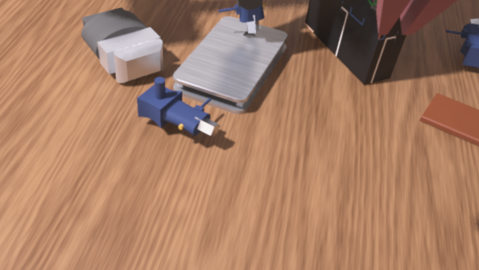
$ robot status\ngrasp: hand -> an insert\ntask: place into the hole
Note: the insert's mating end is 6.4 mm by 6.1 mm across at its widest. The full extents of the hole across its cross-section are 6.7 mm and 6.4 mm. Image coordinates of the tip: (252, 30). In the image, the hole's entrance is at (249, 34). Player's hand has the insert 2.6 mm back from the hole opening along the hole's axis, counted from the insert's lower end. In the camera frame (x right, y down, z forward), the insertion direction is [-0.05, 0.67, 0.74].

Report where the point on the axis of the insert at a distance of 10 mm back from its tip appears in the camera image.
(251, 12)

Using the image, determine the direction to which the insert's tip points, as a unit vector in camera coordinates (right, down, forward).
[0.12, 0.73, 0.67]

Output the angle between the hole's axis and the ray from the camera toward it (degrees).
58°

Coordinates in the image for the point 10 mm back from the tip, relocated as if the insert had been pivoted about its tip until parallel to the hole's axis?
(255, 13)

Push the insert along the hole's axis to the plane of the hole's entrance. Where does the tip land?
(252, 35)

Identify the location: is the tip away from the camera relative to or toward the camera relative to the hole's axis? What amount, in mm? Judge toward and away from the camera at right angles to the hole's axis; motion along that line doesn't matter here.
toward, 0.5 mm

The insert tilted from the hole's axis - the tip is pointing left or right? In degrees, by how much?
right, 10°
